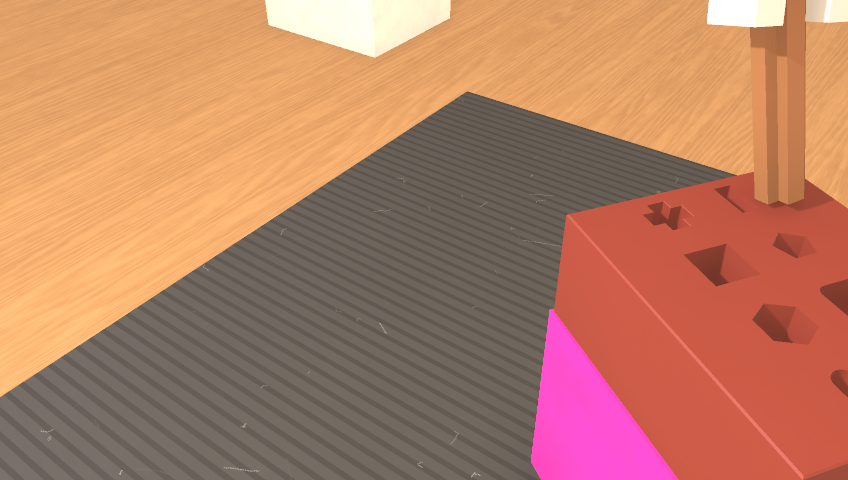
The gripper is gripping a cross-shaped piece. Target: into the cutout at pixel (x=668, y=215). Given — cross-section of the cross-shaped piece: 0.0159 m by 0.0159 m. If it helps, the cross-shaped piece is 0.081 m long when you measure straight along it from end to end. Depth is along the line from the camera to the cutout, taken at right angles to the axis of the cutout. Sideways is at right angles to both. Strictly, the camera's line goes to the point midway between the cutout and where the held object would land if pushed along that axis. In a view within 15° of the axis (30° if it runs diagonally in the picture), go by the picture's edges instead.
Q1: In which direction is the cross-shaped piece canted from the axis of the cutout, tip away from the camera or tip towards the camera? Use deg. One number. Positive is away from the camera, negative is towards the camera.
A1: -4
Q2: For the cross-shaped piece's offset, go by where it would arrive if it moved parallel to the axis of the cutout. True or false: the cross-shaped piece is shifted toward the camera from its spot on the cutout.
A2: False
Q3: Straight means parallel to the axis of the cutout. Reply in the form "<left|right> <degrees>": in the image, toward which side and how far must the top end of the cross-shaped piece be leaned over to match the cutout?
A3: right 15
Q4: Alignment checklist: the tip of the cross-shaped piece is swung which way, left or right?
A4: right
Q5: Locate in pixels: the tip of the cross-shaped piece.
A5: (779, 194)
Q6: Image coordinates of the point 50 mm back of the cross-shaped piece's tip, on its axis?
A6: (778, 59)
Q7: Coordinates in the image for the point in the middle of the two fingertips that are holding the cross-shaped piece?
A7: (779, 22)
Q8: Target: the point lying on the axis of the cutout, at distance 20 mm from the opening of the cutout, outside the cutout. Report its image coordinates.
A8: (679, 166)
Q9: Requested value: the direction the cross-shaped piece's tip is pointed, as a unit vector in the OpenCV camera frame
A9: [0.22, 0.87, 0.44]
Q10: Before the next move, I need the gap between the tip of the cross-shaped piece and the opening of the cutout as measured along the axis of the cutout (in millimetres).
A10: 2.5 mm
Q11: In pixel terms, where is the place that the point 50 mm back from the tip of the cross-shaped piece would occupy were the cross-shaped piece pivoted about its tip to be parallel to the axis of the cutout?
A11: (822, 65)
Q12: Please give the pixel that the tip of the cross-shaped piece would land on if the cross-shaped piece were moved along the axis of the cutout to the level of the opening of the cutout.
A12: (777, 200)
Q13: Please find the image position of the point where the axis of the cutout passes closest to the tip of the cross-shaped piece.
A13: (669, 209)
